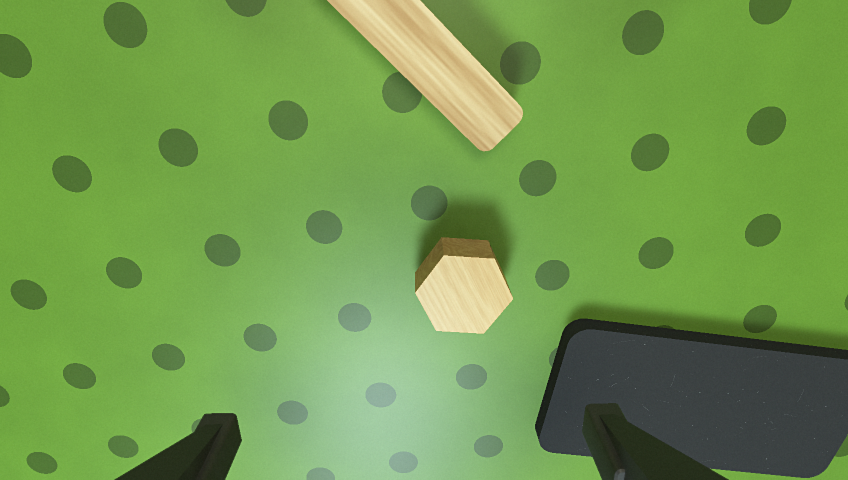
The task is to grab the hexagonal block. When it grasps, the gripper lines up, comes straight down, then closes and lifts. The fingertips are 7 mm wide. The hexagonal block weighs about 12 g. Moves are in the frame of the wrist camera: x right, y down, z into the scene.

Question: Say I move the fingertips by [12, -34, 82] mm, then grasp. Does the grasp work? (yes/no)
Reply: yes
